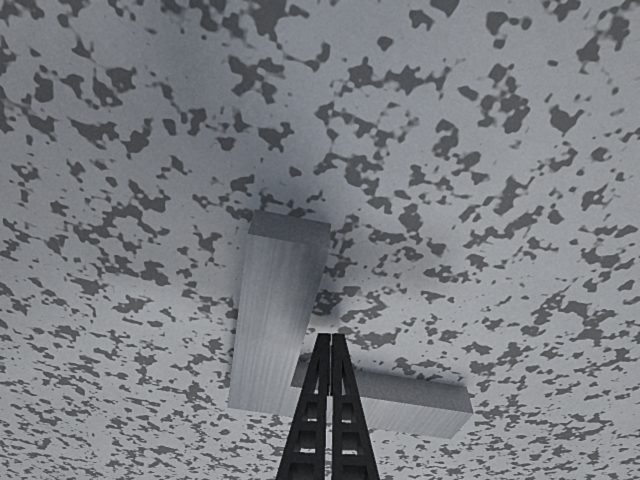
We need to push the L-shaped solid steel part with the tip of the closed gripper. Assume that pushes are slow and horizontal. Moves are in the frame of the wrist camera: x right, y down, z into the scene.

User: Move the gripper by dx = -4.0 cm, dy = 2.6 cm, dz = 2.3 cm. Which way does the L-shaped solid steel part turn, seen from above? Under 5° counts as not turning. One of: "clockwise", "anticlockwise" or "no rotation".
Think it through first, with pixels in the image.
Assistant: The push goes from [331, 339] to [228, 391].
In the image, it goes mostly left.
The center of mass is at [321, 364].
The push's line passes above the center of mass.
Pushing left, above the center of mass, turns it counterclockwise.
Answer: anticlockwise

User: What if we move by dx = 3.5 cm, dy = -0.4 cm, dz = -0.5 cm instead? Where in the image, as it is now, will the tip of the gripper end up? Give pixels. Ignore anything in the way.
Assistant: [438, 330]

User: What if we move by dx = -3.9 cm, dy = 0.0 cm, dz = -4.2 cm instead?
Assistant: [171, 384]

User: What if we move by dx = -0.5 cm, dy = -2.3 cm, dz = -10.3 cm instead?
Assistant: [305, 364]

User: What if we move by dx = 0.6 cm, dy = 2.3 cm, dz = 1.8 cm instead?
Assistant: [344, 388]
